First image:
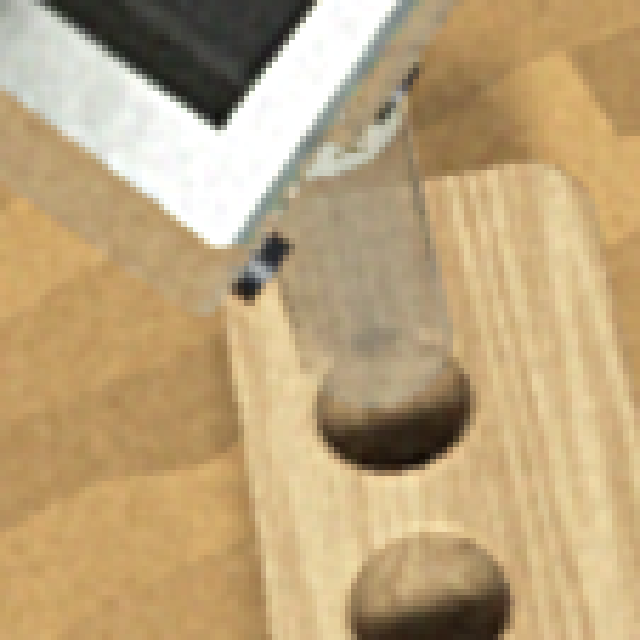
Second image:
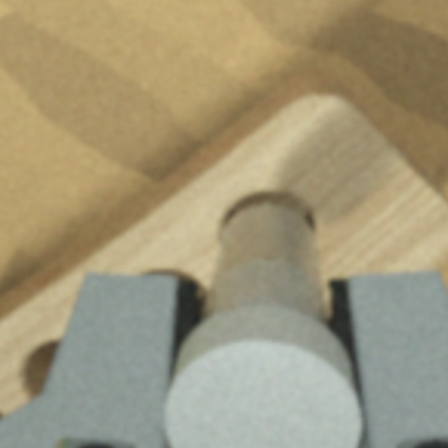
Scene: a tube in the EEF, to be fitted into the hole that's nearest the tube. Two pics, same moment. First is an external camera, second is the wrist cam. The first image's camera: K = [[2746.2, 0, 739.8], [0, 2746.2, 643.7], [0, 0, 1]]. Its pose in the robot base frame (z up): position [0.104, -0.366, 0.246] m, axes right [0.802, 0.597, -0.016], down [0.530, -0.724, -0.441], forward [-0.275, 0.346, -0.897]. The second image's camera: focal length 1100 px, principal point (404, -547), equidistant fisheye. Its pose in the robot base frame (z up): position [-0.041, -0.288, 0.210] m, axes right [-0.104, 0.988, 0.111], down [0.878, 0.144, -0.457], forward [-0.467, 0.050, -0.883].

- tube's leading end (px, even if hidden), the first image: (376, 345)
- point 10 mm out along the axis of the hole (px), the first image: (377, 338)
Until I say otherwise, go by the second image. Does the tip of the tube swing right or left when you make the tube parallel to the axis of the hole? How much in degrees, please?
0°
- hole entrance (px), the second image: (269, 234)
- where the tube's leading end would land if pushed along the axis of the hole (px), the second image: (269, 232)
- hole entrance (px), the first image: (392, 399)
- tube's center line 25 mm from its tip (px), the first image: (332, 172)
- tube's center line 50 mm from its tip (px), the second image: (264, 356)
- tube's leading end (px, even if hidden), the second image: (268, 246)
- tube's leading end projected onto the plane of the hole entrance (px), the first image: (390, 399)
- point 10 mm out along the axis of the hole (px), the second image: (269, 249)
